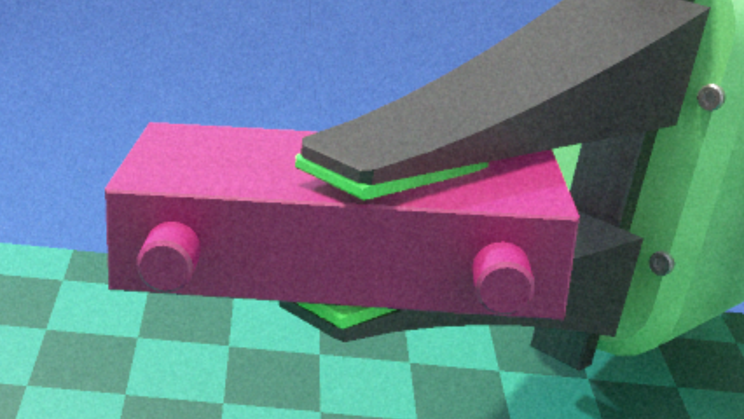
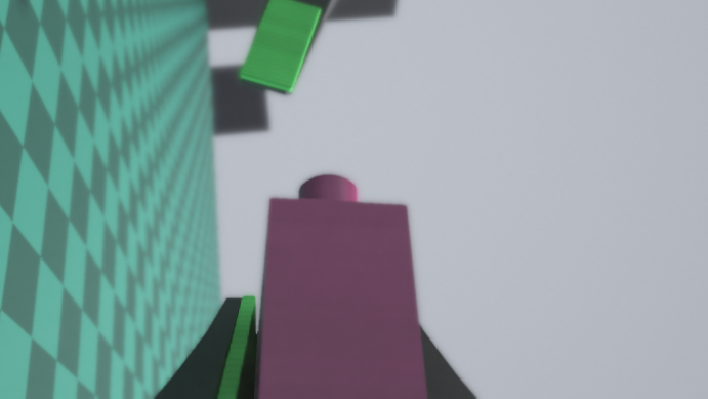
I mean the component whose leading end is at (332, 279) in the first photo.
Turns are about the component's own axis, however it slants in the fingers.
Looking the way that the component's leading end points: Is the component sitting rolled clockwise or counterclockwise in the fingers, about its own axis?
Clockwise
